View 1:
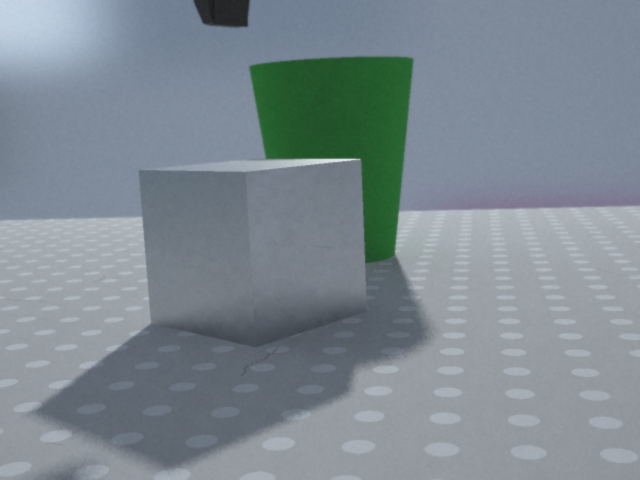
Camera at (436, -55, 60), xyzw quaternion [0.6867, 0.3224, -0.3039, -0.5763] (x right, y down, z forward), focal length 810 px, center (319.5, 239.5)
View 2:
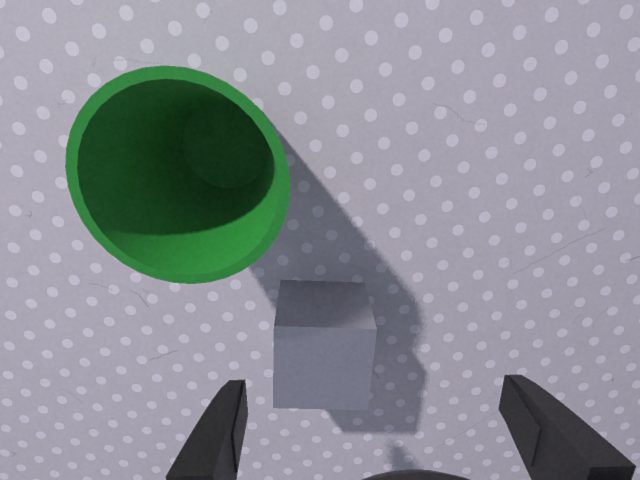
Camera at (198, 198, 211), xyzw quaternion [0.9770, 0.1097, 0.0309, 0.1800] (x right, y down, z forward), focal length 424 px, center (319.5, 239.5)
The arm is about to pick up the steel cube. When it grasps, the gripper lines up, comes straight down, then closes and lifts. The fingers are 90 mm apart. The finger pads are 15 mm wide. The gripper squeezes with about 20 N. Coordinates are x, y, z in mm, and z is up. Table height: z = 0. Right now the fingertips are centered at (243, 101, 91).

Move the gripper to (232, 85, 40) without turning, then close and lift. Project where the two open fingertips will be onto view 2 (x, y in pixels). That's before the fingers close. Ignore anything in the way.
(233, 344) and (422, 341)

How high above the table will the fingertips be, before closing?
40 mm

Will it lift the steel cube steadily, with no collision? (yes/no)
yes
